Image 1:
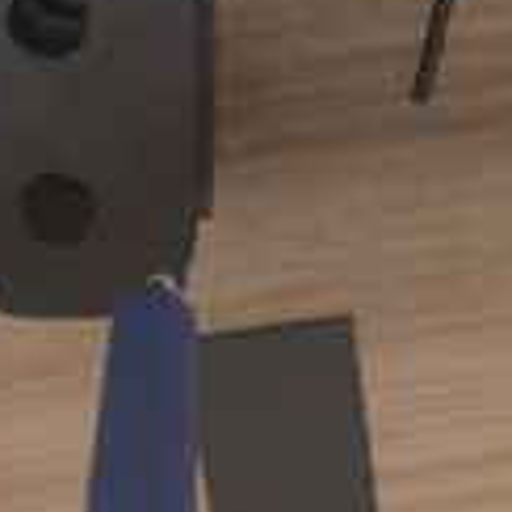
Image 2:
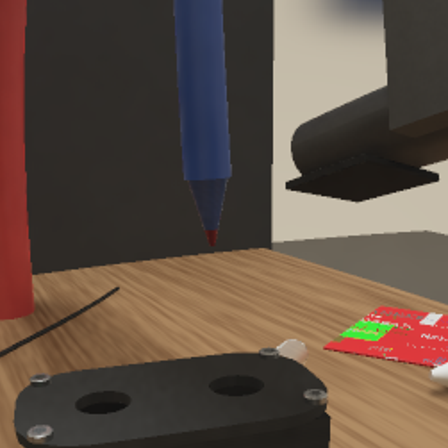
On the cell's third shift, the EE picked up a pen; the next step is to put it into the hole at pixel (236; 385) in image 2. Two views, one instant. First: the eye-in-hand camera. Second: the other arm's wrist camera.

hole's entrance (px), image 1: x=57, y=208
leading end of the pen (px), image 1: x=157, y=281
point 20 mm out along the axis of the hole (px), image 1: x=40, y=263
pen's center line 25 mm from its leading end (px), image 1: x=151, y=361
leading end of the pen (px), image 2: x=212, y=246
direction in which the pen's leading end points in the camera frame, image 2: [0.05, 0.95, 0.32]
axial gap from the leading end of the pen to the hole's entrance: 27.4 mm
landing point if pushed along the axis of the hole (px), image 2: x=215, y=361
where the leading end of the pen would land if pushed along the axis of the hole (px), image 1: x=167, y=203
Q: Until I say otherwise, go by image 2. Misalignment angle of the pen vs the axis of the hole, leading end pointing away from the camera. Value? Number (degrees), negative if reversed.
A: -0.6
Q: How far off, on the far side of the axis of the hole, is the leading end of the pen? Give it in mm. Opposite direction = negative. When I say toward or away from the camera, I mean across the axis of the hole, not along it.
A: 15.5
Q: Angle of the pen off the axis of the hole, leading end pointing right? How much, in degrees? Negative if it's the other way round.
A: 3.2
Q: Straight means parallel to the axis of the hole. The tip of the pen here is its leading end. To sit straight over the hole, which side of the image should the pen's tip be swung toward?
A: Left
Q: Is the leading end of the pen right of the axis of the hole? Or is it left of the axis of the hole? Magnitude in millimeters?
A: left, 4.7 mm
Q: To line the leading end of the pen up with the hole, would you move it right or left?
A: right
